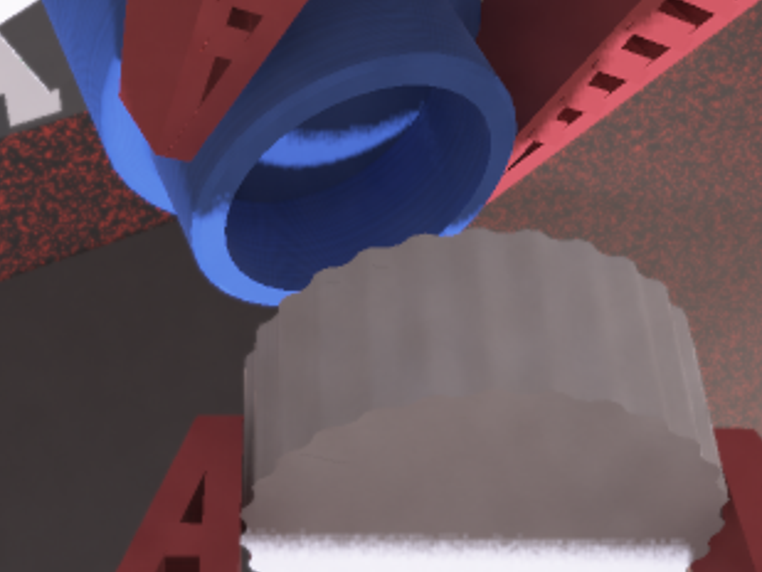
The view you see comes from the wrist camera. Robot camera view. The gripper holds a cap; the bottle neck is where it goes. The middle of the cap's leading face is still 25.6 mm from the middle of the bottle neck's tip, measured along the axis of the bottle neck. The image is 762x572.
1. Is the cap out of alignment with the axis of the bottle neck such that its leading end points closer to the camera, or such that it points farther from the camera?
farther

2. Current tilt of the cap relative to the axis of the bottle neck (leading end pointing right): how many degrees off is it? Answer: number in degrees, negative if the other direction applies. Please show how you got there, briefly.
Leading end at (465, 382)
10 mm back along its center line: (473, 467)
If it were straight, that would be at (511, 465)
The difference has a component of 33.8 px left
At about 10.68 px/mm, that's 33.8 / 10.68 = 3.2 mm
Its tail end leans asin(3.2 / 10) = 19° that way, so its leading end points right
So: 19
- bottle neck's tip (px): (360, 195)
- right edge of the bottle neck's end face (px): (509, 112)
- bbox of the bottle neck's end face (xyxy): [201, 65, 512, 306]
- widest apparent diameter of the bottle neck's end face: 340 px
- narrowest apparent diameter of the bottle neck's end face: 199 px
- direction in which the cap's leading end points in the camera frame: [0.00, -0.80, 0.60]
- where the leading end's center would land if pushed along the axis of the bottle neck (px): (363, 194)
